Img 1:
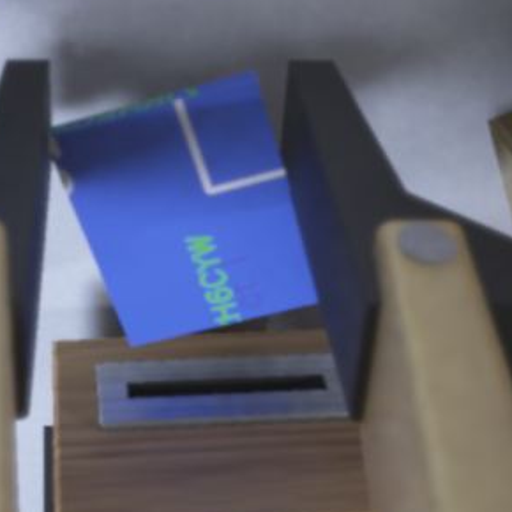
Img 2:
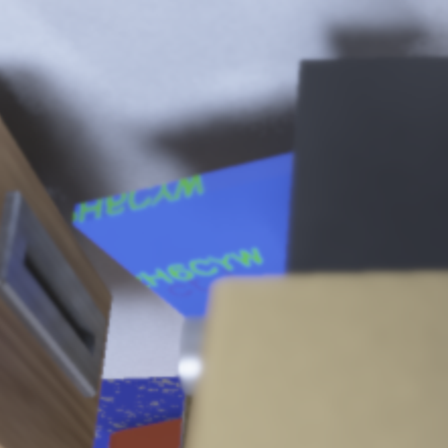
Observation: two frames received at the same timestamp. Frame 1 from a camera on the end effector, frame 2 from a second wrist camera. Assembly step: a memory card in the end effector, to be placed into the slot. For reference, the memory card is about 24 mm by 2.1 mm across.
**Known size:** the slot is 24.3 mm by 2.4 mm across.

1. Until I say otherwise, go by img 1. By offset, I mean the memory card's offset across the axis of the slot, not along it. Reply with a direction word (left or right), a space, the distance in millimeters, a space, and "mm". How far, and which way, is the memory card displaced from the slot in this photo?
left 0.7 mm
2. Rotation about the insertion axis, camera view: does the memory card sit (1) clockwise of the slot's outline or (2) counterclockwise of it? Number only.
1
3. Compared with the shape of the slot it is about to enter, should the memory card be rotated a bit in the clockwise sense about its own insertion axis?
No
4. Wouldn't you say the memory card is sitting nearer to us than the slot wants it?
No
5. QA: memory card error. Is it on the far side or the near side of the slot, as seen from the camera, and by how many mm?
Far side, 3.5 mm
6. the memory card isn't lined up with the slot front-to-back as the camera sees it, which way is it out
back, away from the camera
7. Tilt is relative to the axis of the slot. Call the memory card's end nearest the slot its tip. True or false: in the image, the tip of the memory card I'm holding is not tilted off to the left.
True
